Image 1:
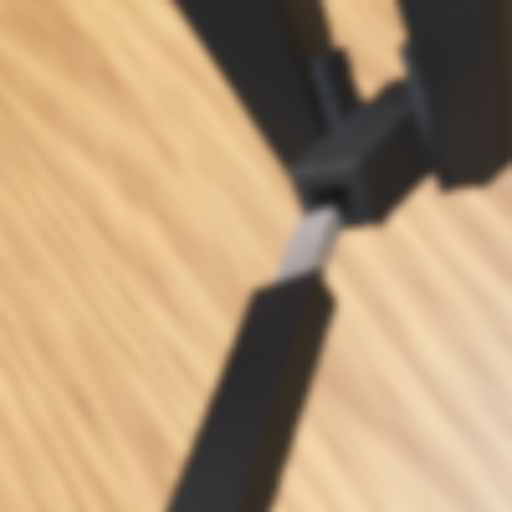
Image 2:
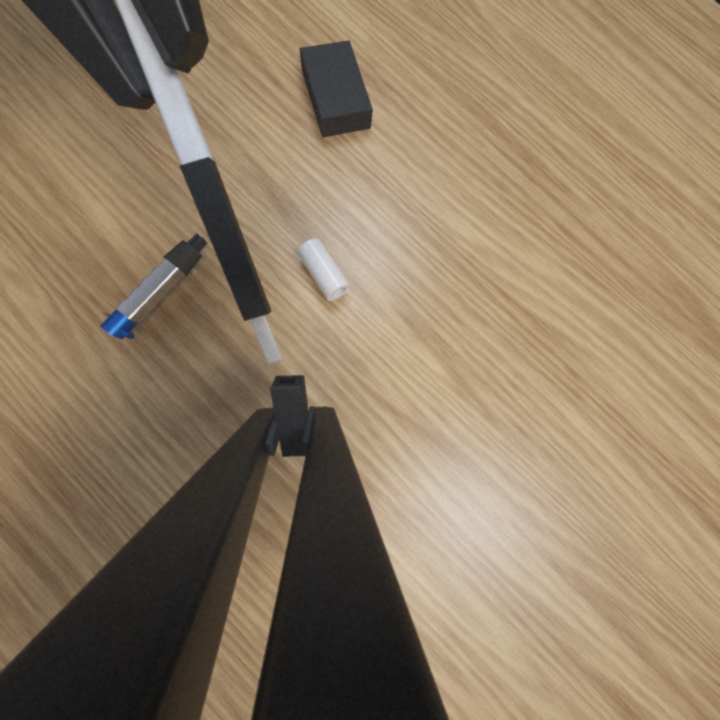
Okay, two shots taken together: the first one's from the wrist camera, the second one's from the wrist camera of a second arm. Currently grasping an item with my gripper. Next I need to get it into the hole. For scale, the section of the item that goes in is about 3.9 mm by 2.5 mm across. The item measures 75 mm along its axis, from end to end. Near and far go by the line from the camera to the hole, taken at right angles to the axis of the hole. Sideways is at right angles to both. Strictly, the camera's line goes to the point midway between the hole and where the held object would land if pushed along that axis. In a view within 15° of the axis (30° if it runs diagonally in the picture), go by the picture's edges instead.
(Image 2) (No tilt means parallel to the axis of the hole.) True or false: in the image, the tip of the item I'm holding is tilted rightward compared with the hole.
True
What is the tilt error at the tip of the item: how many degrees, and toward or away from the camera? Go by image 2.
11° toward the camera
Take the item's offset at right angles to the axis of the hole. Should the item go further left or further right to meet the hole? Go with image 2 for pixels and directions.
right
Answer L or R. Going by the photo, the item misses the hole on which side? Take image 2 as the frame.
L
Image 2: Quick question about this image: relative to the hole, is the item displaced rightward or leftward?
It's displaced leftward.
